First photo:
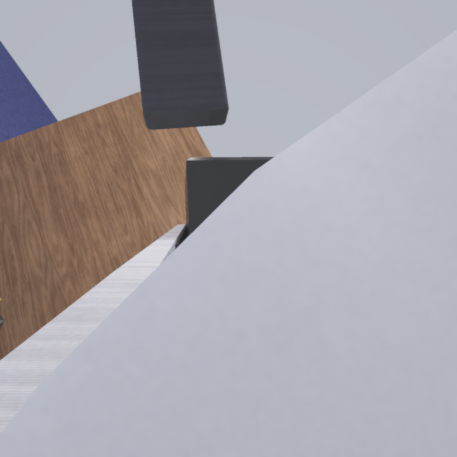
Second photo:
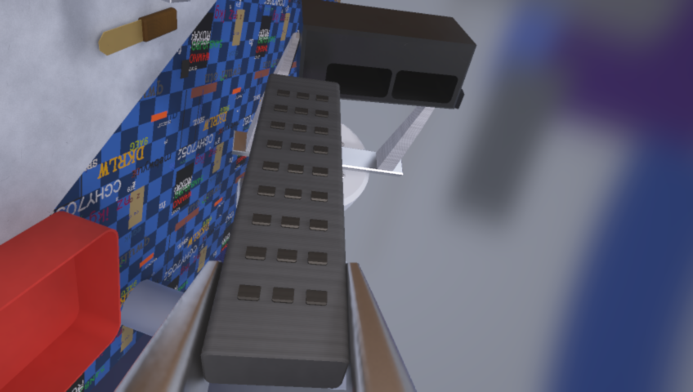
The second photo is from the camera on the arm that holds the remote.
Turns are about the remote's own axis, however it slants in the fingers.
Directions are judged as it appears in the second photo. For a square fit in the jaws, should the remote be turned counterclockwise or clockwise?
counterclockwise
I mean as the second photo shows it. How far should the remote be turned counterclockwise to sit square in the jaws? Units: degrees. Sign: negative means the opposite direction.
+6
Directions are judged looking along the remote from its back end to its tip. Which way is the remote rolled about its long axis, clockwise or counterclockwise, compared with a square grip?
clockwise
